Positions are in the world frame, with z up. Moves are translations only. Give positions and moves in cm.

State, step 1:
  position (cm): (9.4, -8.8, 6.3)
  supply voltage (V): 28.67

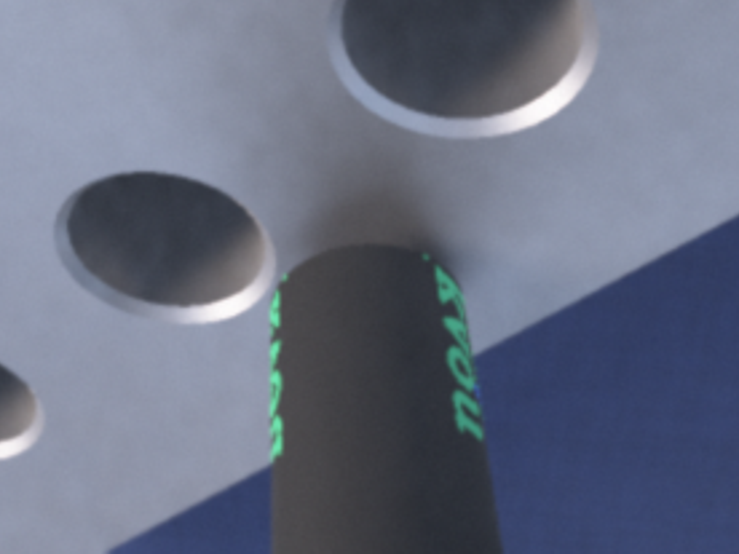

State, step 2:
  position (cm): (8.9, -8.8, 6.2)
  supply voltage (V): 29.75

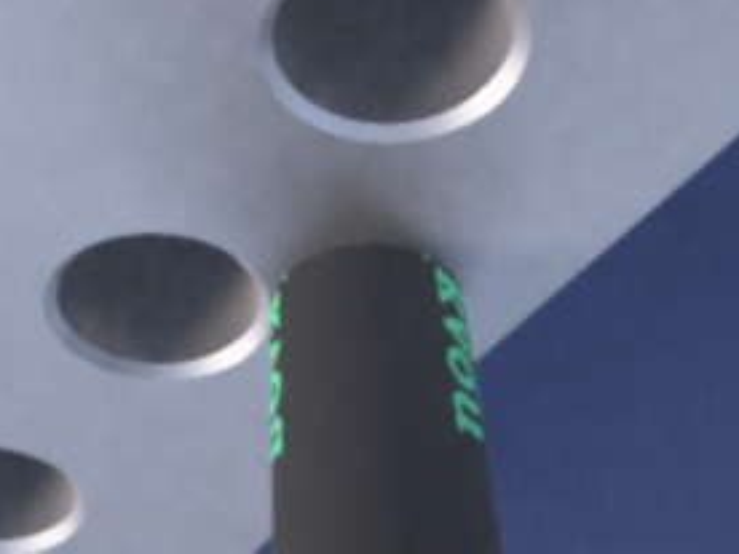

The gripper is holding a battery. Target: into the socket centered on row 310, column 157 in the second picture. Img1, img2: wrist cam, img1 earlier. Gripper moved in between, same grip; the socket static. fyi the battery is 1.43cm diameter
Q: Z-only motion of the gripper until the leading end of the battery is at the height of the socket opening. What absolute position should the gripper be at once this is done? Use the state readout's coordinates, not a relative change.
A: (8.9, -8.8, 6.2)
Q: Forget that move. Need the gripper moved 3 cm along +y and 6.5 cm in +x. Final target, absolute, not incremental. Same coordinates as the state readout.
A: (15.4, -5.8, 6.2)
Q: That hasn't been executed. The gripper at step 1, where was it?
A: (9.4, -8.8, 6.3)
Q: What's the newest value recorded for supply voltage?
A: 29.75 V
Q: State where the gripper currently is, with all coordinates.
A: (8.9, -8.8, 6.2)
